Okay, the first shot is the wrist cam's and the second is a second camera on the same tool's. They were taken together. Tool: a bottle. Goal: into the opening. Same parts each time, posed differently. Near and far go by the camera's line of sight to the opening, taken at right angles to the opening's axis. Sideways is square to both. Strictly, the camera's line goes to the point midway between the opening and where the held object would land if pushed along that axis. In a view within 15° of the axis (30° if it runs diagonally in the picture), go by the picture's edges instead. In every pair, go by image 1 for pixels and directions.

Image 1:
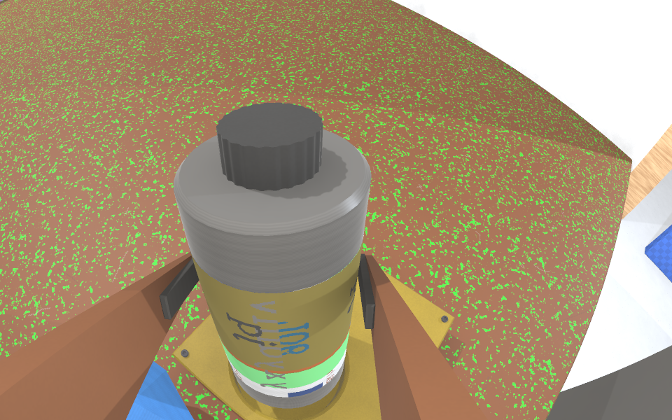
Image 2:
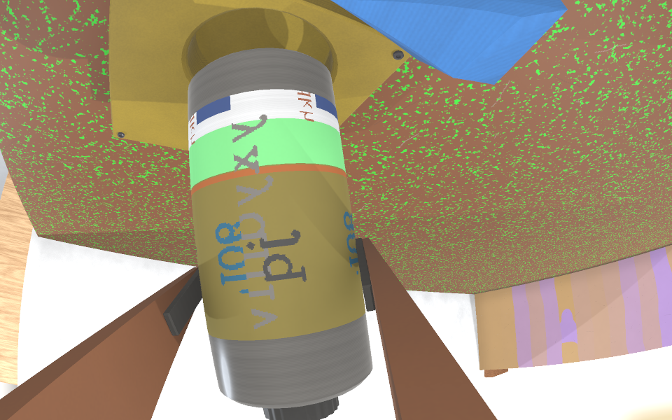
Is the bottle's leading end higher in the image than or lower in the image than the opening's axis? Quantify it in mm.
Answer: 1 mm higher
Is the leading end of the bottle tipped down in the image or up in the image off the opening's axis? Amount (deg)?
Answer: 14.7° down
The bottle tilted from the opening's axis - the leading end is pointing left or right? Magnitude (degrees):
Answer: 5.1° right
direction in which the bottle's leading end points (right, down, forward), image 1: [-0.06, 0.78, 0.62]

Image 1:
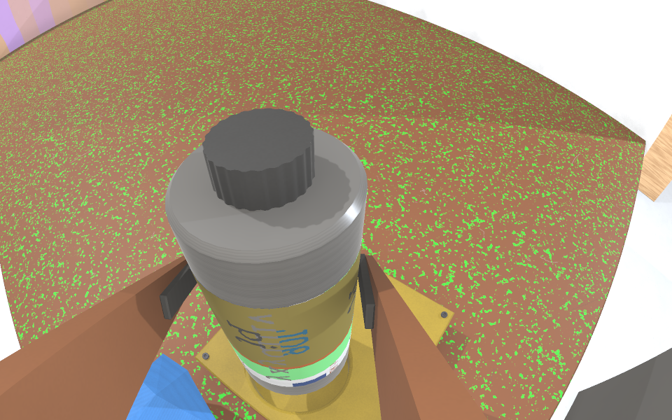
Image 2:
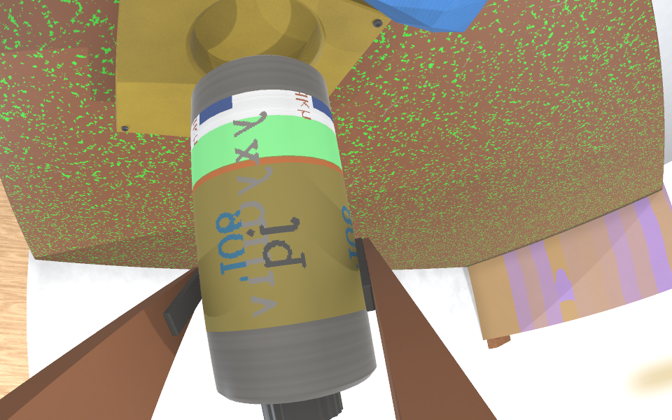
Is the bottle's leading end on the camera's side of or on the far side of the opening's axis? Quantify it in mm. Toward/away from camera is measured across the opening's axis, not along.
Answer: 2 mm to the far side
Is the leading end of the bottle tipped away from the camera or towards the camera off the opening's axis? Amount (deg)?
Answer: 5.9° towards
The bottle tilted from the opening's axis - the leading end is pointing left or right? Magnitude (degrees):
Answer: 2.3° left
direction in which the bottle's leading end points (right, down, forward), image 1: [-0.02, 0.70, 0.71]

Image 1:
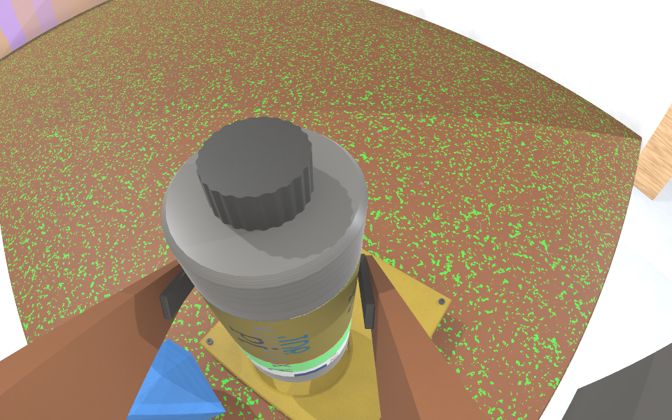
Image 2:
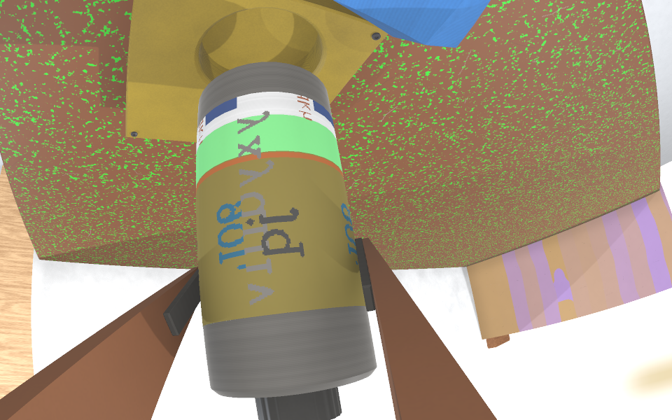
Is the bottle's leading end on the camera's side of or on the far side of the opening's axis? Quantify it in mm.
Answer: 0 mm
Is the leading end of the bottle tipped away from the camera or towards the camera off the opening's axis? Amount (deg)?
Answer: 0.0°
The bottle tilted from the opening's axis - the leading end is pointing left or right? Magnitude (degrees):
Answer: 0.0°
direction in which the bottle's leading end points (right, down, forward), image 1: [-0.02, 0.62, 0.79]

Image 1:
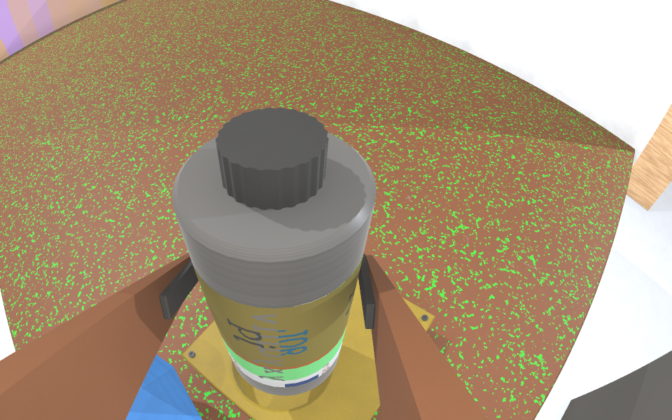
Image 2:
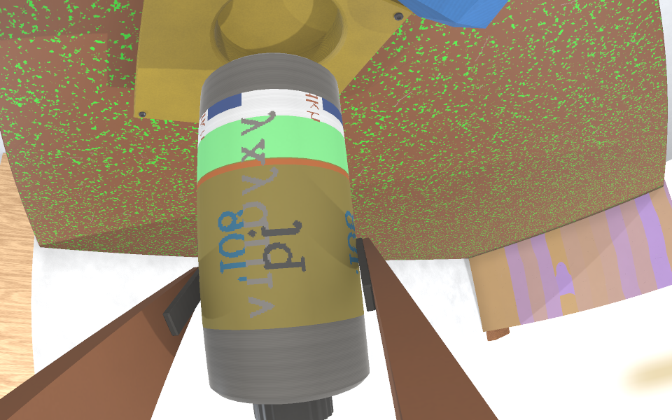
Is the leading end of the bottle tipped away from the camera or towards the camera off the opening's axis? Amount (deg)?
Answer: 3.7° towards
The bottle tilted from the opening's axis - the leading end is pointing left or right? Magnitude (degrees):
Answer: 4.9° left
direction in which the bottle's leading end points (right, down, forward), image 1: [-0.09, 0.71, 0.70]

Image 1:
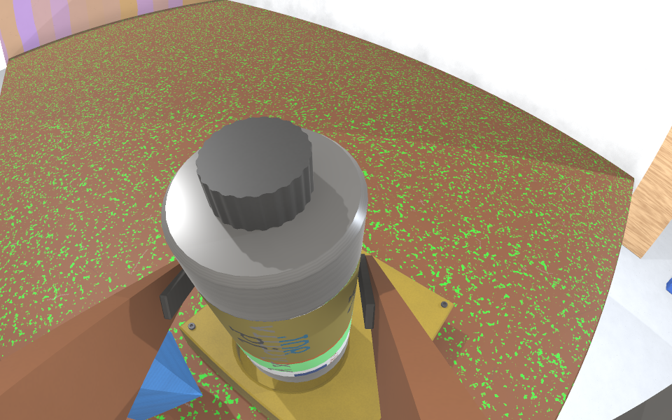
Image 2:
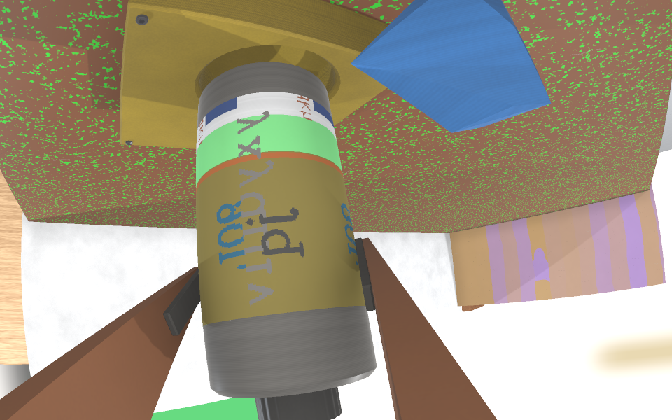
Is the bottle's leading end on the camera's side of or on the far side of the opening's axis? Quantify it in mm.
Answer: 1 mm to the far side
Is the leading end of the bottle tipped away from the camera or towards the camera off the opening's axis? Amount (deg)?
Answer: 8.9° away
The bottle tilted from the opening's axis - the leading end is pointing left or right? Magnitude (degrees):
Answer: 5.2° right
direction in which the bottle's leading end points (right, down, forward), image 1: [-0.02, 0.62, 0.79]
